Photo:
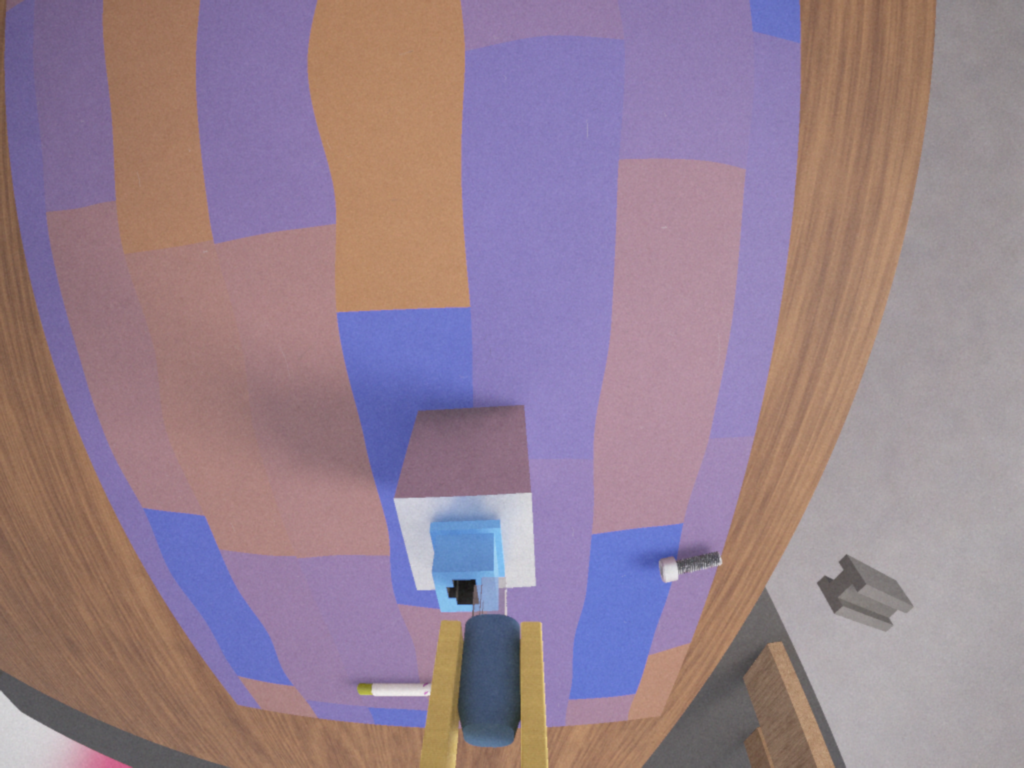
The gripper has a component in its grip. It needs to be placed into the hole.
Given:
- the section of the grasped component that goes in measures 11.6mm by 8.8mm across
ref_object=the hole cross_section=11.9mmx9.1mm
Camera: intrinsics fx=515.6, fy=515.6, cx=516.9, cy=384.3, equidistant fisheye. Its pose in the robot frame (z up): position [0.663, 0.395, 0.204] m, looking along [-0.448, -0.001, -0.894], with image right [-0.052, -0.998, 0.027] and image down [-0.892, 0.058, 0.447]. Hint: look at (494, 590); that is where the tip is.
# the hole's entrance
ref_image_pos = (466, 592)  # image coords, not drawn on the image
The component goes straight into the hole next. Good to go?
Not yet. Tilt the component's rear end 2° further from the camera, pivoting on its tip. Roll it 3° anticlockwise, as seen from its rear end. Move the component 8.1 mm to the left and 7.2 mm further from the camera. Then slide it straight in.
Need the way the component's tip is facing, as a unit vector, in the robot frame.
[-0.04, -0.02, -1.00]
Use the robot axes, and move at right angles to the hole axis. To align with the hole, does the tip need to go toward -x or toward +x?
-x
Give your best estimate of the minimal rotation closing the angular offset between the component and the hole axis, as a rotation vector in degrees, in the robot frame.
[1, -3, 0]
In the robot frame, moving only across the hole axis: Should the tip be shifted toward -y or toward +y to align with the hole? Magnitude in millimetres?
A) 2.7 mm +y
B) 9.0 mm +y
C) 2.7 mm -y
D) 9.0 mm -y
B
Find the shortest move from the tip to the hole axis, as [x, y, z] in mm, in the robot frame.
[-6.2, 9.0, 0.0]
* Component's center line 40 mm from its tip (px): (489, 713)
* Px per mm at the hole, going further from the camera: 2.1
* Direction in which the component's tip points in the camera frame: [0.00, -0.41, 0.91]
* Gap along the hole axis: 5.0 mm
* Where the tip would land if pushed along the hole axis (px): (494, 577)
